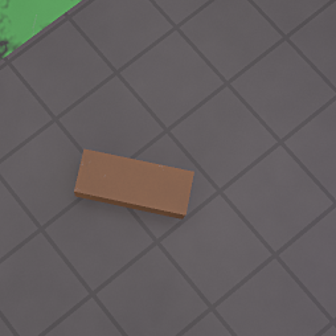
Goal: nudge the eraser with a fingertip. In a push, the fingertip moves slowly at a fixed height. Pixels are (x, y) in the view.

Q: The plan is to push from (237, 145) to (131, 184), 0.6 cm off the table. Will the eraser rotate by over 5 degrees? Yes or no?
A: Yes
